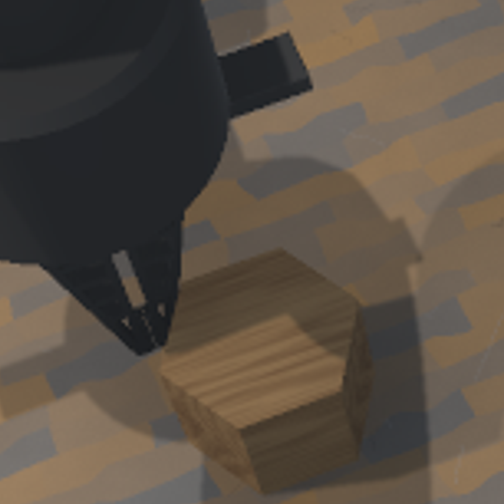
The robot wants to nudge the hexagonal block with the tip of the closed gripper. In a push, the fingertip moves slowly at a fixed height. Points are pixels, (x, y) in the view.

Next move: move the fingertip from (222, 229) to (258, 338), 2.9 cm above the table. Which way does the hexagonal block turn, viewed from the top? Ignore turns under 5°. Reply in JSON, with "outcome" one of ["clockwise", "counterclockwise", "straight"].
{"outcome": "straight"}
